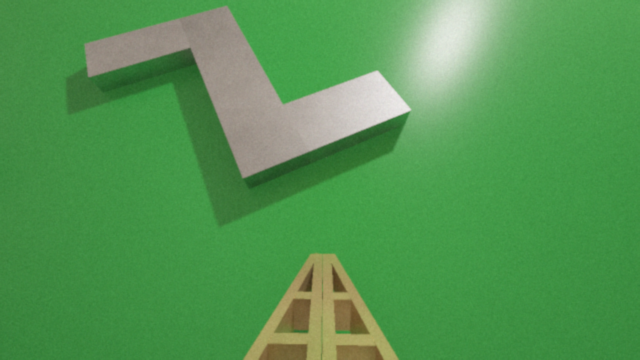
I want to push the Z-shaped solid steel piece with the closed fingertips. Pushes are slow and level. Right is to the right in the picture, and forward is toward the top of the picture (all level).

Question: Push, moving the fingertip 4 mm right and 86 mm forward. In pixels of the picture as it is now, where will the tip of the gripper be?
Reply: (329, 89)

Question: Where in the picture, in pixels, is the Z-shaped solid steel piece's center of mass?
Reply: (236, 81)

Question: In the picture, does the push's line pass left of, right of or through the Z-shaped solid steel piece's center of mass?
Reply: Right of it

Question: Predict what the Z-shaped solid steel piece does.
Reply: It slides, and turns counterclockwise by about 20° (seen from above).
